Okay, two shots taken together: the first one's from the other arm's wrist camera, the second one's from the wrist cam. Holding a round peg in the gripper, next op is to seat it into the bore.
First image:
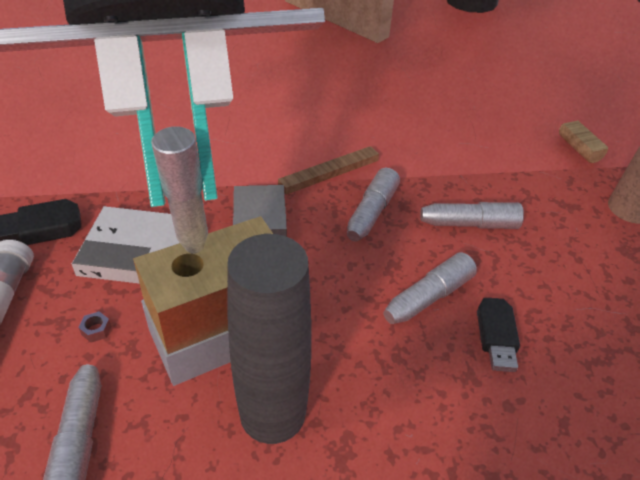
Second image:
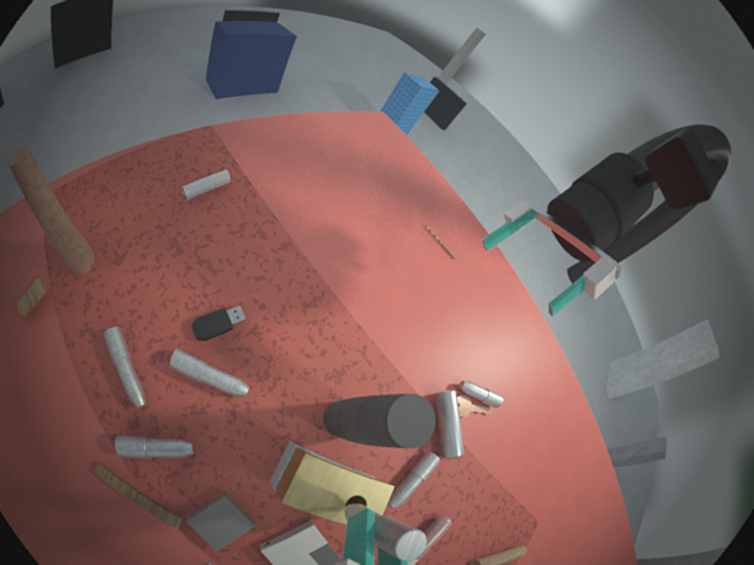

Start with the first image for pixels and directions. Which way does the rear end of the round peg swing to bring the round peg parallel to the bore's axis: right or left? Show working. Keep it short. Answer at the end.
Leading end at [194, 246]
50 mm back along its center line: [177, 159]
If it were straight, that would be at [180, 156]
The difference has a component of 4.0 px left
At about 2.65 px/mm, that's 4.0 / 2.65 = 1.5 mm
Its rear end leans asin(1.5 / 50) = 2° that way, so its leading end points right
Answer: Right
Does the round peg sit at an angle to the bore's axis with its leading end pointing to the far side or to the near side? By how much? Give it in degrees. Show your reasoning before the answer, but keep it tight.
Leading end at [194, 246]
50 mm back along its center line: [177, 159]
If it were straight, that would be at [180, 156]
The difference has a component of 2.8 px to the near side
At about 1.58 px/mm, that's 2.8 / 1.58 = 1.8 mm
Its rear end leans asin(1.8 / 50) = 2° that way, so its leading end points to the far side
Answer: 2° to the far side
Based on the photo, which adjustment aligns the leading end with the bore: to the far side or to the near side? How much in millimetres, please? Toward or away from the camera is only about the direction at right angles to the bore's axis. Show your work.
The first image: leading end at [194, 246], bore at [187, 265]
The second image: leading end at [350, 510], bore at [356, 505]
Let g be the gap along the axis, d the offset away from the first image's camera, and s the offset to the right in the first image
s ≈ 4.3 mm
In the first image it looks 7.6 mm out along the axis: 0.69 g + 0.73 d - 0.01 s = 7.6
In the second image it looks -4.8 mm across the axis (right is positive): -1.0 d - 0.07 s = -4.8
Solving: g = 6.3 mm, d = 4.5 mm
Answer: 4.5 mm to the near side
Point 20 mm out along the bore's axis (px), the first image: [182, 233]
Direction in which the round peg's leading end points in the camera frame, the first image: [-0.02, 0.68, 0.74]
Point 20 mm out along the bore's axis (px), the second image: [370, 514]
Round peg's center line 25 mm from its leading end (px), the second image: [370, 523]
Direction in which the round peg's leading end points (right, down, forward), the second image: [-0.48, 0.43, 0.76]
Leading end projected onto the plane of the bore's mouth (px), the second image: [346, 507]
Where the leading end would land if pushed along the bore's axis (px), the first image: [196, 256]
